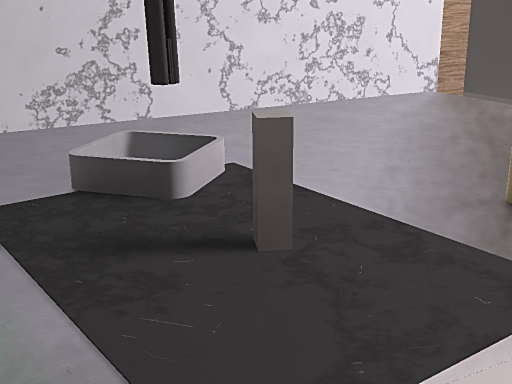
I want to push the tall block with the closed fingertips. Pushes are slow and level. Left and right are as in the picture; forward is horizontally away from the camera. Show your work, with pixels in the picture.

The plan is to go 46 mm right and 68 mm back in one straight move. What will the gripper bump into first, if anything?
Path of the gripper's tip: (165, 83) to (237, 100)
Height above the table: 114 mm to 114 mm
Nothing is in the way.
Answer: Nothing
